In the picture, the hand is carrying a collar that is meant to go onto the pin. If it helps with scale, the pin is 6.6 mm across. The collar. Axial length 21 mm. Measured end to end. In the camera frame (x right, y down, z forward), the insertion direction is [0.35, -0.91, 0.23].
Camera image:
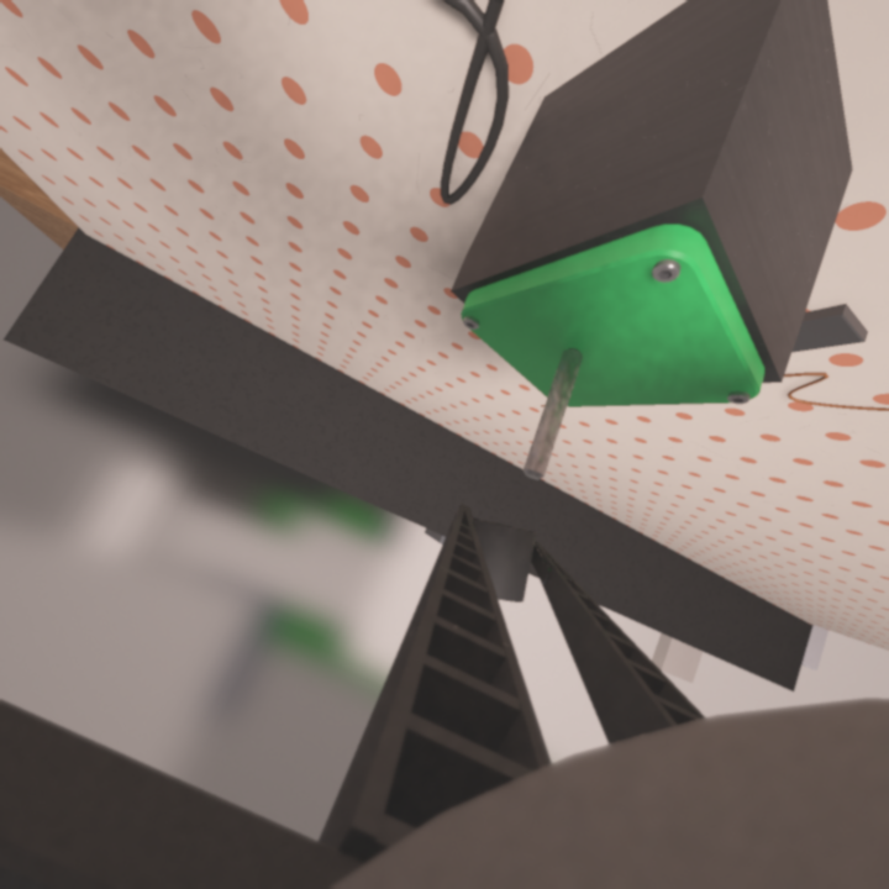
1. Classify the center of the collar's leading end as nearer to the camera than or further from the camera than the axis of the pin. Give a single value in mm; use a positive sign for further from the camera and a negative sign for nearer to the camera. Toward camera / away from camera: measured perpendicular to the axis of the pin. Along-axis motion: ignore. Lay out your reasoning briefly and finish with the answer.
Leading end at [501, 524], pin at [532, 476]
Gap along the axis ≈ 15.3 mm
Pushed straight on, it lands at [516, 481]
Its miss has a component of 9.3 px further from the camera
Scale that way ≈ 0.69 px/mm
Offset = 9.3 / 0.69 = 13.5 mm
=> 13.5

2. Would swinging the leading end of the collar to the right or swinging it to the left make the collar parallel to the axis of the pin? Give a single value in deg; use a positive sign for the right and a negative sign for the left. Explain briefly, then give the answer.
Leading end at [501, 524]
10 mm back along its center line: [495, 555]
If it were straight, that would be at [491, 554]
The difference has a component of 4.2 px to the right
At about 3.18 px/mm, that's 4.2 / 3.18 = 1.3 mm
Its rear end leans asin(1.3 / 10) = 7° that way, so its leading end points to the left
=> 7

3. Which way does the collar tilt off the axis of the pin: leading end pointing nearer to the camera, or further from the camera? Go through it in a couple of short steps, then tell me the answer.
If it were straight, the collar would be seen about 84° from end-on
It's seen about 89° from end-on
Its rear end leans 89 - 84 = 5° further from the camera, so its leading end points nearer to the camera
=> Nearer
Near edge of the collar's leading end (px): [501, 524]
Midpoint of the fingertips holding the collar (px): [497, 528]
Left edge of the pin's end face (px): [525, 474]
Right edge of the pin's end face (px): [539, 479]
